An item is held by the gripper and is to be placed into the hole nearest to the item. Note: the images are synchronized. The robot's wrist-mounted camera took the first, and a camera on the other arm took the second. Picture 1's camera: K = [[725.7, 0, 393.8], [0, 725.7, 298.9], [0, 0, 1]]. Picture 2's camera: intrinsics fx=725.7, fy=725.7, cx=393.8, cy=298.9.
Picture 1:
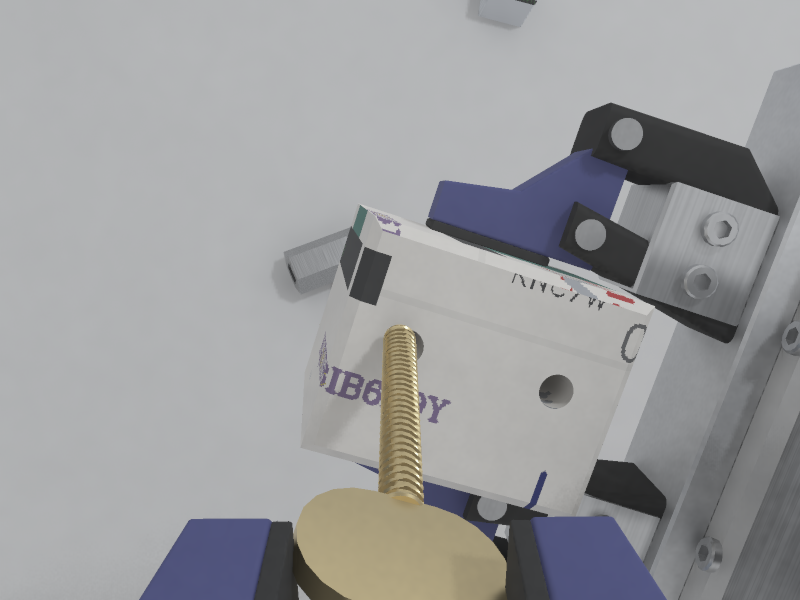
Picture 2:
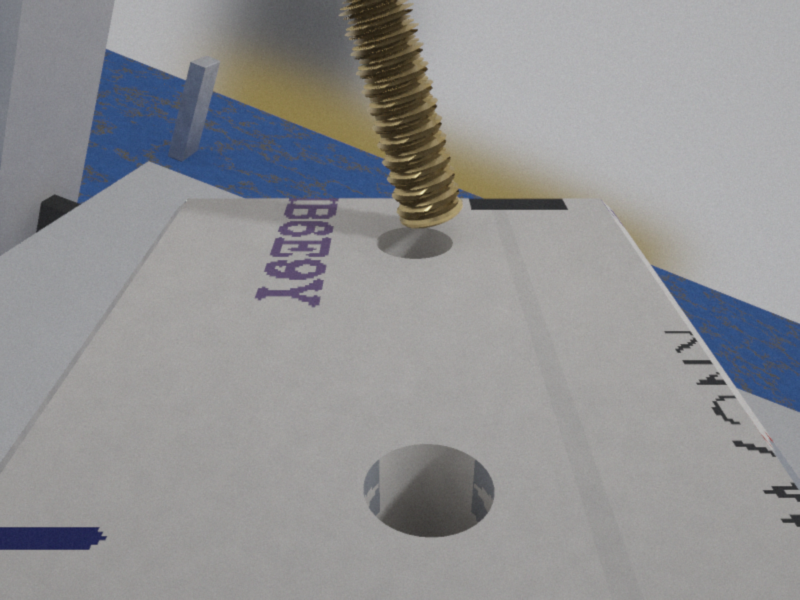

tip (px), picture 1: (399, 338)
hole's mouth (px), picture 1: (405, 347)
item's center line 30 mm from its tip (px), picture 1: (400, 504)
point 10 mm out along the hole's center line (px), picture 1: (416, 368)
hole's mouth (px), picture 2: (414, 242)
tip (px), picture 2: (432, 215)
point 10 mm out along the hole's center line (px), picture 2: (417, 67)
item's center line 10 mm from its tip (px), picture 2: (386, 46)
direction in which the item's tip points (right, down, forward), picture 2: [0.27, 0.85, 0.45]
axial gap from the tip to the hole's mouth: 1.2 mm
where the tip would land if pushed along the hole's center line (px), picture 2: (431, 233)
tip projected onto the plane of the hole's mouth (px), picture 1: (398, 336)

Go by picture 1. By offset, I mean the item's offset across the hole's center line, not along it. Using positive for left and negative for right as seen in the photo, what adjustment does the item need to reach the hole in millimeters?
-0.9 mm

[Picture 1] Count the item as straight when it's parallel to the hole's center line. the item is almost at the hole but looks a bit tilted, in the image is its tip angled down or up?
its tip is angled up.

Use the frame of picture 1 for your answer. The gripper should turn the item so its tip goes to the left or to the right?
So the tip goes to the left.

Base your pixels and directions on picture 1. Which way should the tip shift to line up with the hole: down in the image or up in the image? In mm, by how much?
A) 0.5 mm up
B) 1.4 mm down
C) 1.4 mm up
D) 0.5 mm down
B

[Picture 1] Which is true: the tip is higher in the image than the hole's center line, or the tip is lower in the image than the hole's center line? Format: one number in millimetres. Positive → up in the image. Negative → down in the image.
1.4
